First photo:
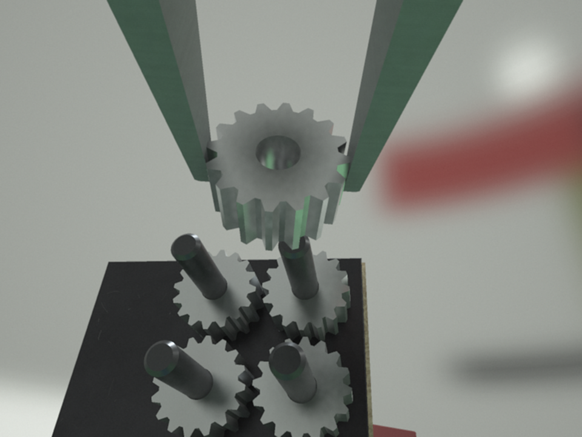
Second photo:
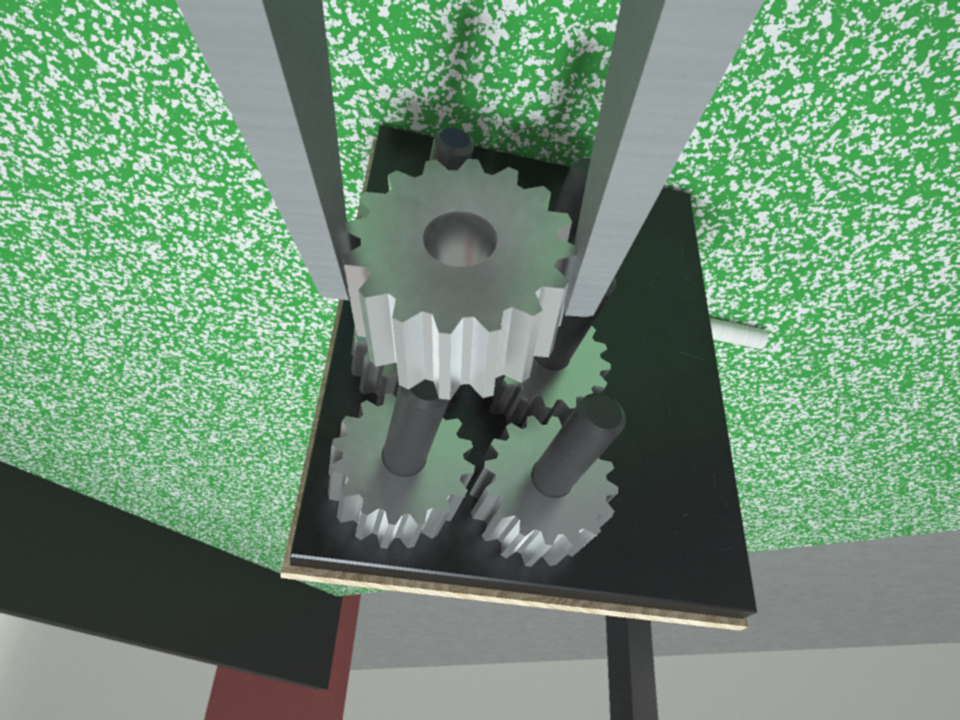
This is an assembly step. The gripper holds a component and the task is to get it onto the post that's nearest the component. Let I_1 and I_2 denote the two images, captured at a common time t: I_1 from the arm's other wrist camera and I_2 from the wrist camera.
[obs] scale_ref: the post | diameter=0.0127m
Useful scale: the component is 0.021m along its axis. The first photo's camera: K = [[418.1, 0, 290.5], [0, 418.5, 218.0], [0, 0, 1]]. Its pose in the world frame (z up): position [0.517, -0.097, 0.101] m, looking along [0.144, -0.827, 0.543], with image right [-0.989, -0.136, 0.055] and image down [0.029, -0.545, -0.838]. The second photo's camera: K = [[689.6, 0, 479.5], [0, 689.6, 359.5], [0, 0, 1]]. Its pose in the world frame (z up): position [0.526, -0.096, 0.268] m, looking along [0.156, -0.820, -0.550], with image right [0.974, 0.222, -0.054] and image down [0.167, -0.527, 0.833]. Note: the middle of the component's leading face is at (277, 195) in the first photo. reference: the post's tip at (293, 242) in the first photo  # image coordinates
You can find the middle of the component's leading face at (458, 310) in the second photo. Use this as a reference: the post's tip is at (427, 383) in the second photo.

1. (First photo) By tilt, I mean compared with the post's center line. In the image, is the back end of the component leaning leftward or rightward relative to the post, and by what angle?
Rightward, 10.0°

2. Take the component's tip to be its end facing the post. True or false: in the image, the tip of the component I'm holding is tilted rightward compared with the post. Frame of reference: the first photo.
False

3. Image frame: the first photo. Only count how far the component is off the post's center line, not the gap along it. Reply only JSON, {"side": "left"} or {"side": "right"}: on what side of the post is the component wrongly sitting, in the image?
{"side": "left"}

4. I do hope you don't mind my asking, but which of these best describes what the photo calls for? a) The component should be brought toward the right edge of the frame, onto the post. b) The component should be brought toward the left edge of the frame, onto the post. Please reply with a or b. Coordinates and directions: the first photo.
a
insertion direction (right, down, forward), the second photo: [-0.22, 0.53, 0.82]
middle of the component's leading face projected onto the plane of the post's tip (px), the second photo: (433, 385)
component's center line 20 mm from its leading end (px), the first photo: (278, 155)
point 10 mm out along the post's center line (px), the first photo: (289, 229)
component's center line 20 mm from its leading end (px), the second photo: (460, 243)
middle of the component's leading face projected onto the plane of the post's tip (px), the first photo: (289, 241)
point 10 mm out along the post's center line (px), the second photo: (434, 361)
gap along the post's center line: 30.7 mm

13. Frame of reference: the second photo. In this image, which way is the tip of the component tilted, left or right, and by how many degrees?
Right, 10.1 degrees

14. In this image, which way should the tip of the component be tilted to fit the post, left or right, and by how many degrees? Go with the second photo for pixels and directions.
Left, 10.1 degrees

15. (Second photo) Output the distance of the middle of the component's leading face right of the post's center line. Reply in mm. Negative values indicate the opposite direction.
1.5

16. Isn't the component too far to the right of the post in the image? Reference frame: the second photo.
Yes
